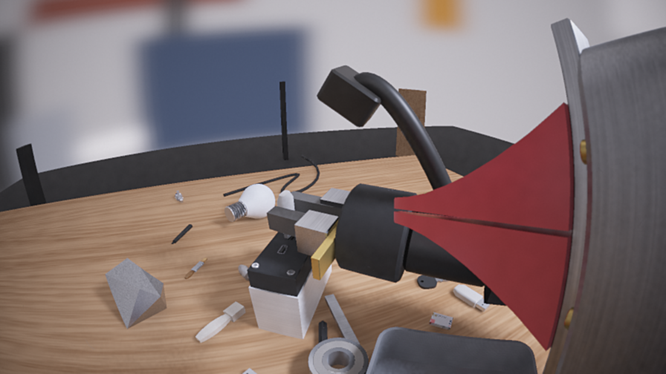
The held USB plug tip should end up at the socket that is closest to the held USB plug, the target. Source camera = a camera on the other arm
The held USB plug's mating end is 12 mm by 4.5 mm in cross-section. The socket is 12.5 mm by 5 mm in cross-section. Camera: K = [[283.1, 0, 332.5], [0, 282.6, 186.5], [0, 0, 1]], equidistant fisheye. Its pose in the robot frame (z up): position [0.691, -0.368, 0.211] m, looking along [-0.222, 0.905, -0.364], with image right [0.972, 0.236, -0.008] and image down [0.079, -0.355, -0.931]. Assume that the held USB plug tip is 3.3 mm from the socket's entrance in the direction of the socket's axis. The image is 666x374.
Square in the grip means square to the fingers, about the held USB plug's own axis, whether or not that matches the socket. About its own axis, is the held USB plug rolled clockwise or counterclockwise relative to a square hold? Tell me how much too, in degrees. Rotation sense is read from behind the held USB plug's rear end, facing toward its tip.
Unclear from this view: probably between 14° clockwise and 23° counterclockwise. I'd look again from closer, or from another side.
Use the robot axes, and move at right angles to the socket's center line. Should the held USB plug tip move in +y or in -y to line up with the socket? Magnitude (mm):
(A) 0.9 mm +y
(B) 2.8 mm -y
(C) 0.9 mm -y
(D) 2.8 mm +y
D
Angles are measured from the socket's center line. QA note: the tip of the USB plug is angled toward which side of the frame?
Right
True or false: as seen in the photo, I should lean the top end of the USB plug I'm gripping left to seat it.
False
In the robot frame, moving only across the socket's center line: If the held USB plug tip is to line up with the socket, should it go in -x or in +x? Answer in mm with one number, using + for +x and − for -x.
1.4
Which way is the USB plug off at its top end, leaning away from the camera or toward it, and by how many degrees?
Toward the camera, 5°
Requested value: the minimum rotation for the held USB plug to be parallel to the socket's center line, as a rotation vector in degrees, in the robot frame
[-6, 0, 0]
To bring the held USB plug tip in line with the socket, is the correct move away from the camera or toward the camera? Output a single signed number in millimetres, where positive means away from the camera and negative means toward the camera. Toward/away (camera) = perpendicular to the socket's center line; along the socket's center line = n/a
2.0
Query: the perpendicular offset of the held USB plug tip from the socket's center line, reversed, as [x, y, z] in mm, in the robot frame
[1.4, 2.8, 0.0]
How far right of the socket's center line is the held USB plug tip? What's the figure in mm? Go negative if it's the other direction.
-2.3
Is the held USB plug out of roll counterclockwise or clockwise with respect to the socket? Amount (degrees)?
Can't tell exactly from this view: somewhere between 28° clockwise and 8° counterclockwise. A closer look or another angle would help.
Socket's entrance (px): (292, 236)
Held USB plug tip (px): (289, 234)
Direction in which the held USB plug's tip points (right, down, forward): [0.03, 0.89, 0.45]
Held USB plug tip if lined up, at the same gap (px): (292, 233)
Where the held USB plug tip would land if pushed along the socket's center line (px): (289, 237)
